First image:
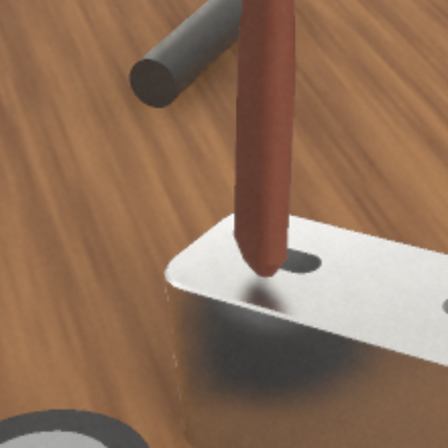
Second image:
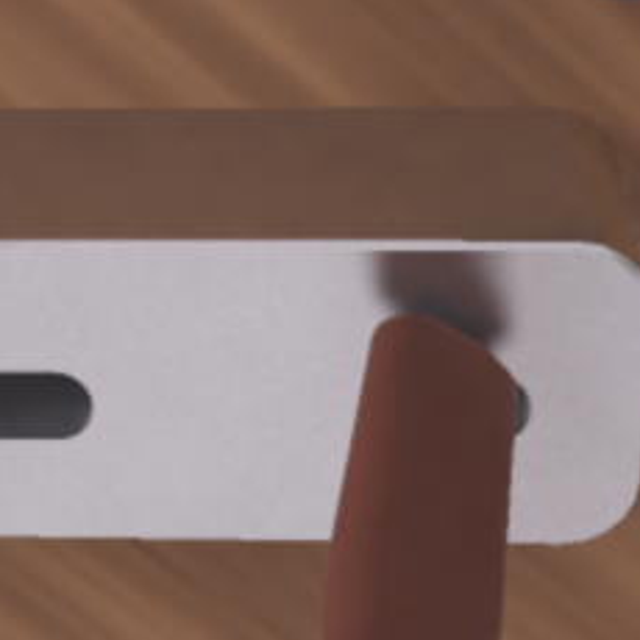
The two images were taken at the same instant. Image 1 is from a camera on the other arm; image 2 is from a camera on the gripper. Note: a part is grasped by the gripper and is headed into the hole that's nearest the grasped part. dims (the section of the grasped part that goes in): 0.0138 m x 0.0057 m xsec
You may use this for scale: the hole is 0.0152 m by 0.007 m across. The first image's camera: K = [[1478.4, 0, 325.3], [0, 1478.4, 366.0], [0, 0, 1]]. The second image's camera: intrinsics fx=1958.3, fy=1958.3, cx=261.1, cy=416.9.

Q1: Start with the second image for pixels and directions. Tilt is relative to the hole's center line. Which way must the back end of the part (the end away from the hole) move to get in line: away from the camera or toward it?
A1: Toward it
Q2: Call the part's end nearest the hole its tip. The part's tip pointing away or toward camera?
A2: toward
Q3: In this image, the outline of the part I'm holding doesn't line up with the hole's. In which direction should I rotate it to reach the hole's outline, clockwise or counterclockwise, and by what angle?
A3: Counterclockwise, 31°.
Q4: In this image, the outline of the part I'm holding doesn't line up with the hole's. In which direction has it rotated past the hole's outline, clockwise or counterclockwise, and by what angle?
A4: Clockwise, 31°.
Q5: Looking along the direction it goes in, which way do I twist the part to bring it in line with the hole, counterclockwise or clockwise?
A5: Twist it 31° counterclockwise.
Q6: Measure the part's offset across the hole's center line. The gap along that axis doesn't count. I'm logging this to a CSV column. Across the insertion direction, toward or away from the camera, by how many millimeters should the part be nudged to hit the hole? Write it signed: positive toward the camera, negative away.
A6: -7.6
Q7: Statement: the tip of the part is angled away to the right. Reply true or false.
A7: true
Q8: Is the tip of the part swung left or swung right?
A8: It's swung right.
